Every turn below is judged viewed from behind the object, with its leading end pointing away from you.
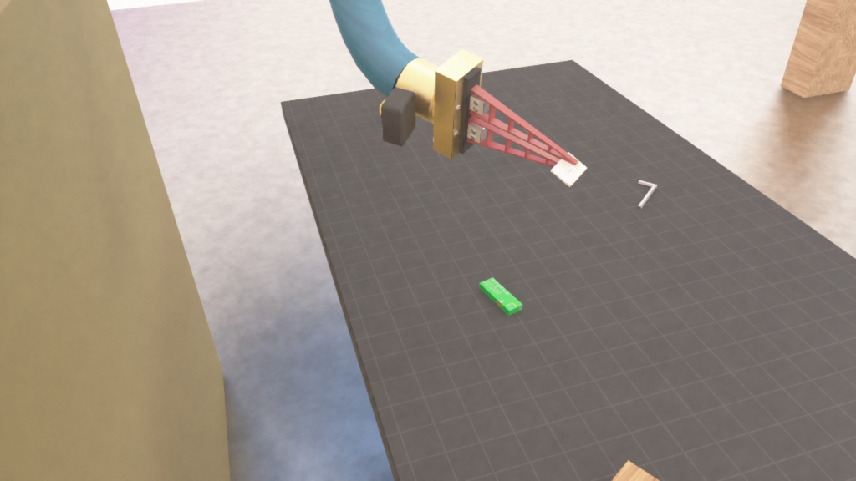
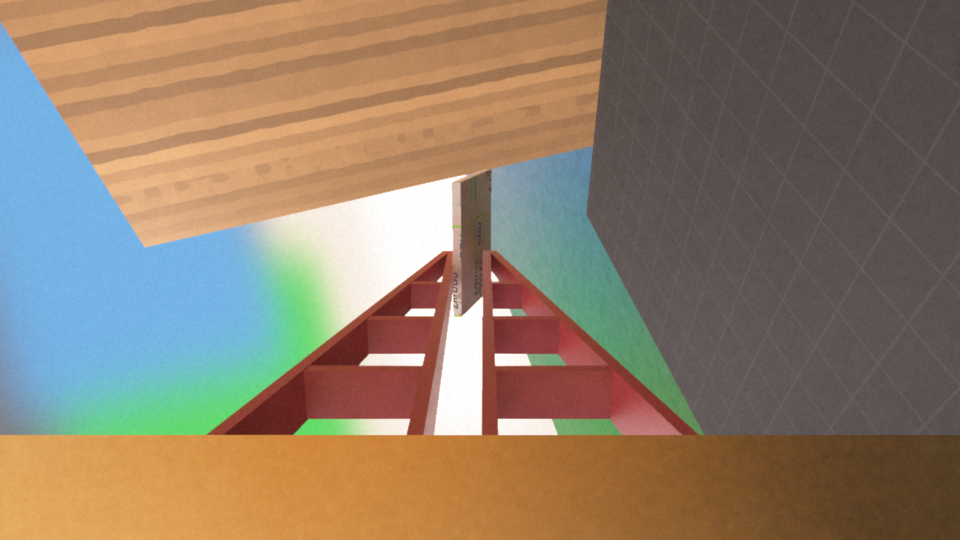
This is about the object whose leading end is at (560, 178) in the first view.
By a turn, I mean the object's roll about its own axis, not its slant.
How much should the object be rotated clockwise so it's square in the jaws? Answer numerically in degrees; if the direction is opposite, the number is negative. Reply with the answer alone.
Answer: 17
